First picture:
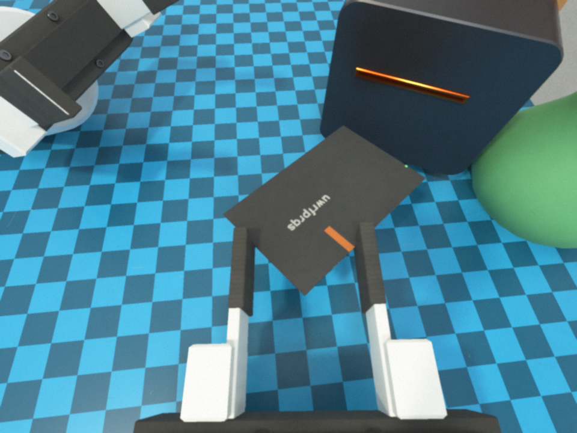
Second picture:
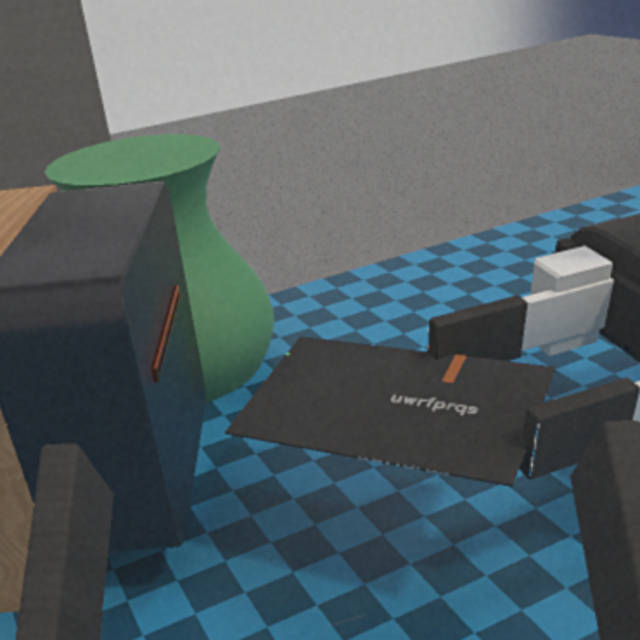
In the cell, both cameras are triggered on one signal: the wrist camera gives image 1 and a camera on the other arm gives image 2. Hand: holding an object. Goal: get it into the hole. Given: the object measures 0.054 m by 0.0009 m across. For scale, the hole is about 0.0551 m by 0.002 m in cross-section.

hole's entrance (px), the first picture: [409, 86]
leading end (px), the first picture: [381, 150]
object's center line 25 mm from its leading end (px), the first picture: [351, 175]
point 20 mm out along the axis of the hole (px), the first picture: [403, 112]
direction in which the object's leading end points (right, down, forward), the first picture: [0.72, -0.59, 0.36]
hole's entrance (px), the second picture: [169, 329]
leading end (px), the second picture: [264, 381]
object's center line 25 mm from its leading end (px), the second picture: [335, 392]
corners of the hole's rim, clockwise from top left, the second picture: [178, 290], [179, 296], [159, 375], [157, 369]
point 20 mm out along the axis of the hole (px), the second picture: [233, 323]
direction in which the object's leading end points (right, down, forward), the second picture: [-0.89, -0.15, 0.42]
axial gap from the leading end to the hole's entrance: 28 mm
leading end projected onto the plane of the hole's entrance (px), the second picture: [180, 389]
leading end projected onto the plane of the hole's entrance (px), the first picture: [391, 115]

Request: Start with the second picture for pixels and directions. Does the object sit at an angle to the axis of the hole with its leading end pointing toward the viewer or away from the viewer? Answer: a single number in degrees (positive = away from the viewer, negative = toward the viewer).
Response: +24

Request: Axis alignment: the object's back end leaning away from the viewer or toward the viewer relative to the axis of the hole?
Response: toward

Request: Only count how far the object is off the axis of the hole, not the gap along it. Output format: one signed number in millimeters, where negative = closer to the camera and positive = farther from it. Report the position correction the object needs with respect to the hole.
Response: -7

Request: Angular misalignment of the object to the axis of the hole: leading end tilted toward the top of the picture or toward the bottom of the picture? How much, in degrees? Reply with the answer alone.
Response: 11 degrees up

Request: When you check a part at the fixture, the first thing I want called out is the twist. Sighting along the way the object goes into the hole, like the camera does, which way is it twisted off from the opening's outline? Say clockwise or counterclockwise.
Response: counterclockwise

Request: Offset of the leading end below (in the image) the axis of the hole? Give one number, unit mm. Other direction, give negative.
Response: +19
